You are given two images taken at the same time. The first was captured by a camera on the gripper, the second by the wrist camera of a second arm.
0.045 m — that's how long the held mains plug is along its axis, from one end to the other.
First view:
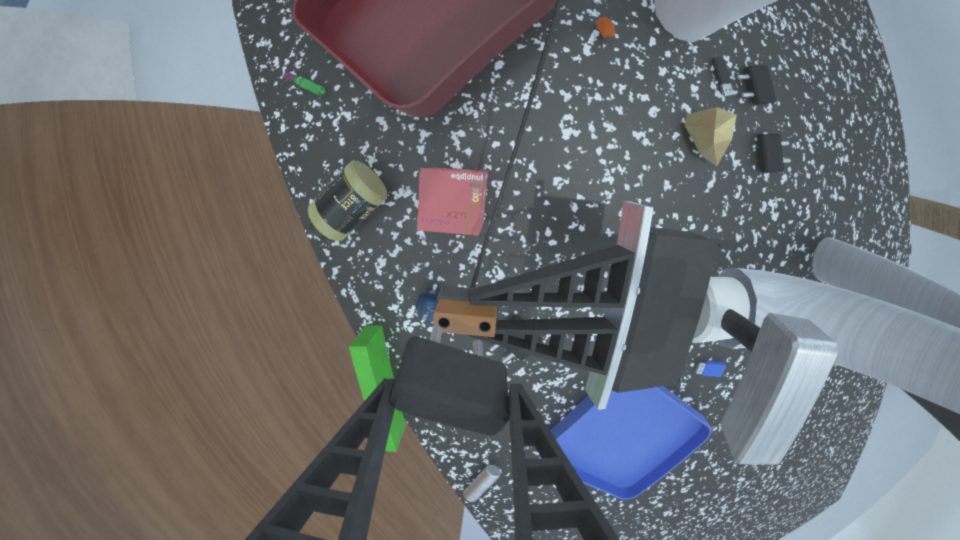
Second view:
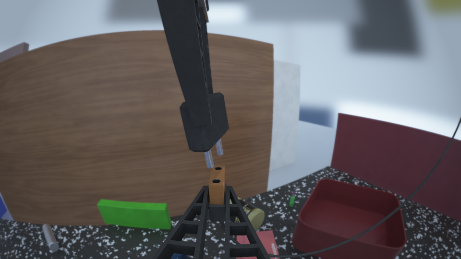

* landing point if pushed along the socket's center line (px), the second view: (216, 173)
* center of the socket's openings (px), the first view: (464, 324)
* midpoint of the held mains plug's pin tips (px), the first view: (457, 336)
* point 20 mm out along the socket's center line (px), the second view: (216, 148)
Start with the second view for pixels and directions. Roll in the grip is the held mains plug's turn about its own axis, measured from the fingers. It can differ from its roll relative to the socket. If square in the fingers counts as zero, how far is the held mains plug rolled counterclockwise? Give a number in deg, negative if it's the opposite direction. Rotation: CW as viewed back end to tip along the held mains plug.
-20
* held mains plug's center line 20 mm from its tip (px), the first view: (454, 366)
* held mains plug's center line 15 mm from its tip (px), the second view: (212, 141)
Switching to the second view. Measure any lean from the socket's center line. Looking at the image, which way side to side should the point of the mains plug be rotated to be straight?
Left
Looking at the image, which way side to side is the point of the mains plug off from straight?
Right
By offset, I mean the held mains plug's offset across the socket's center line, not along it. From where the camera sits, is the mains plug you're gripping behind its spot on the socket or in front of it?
Behind
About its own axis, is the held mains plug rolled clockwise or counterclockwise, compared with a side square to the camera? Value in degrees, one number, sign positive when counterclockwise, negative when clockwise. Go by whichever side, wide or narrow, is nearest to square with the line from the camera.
-27
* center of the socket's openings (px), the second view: (217, 174)
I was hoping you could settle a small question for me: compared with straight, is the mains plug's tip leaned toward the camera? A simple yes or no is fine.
No
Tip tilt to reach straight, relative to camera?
2° toward the camera.
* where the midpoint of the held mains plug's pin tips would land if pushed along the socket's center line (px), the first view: (460, 326)
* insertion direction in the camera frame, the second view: [0.00, 0.97, 0.24]
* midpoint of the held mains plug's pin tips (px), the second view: (216, 160)
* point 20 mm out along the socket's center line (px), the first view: (459, 346)
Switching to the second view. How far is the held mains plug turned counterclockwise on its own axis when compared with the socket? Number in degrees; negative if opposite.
-17
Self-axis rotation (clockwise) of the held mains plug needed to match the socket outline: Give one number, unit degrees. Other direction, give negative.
-17
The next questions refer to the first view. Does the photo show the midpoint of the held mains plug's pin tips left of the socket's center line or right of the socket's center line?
left
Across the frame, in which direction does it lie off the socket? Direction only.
left
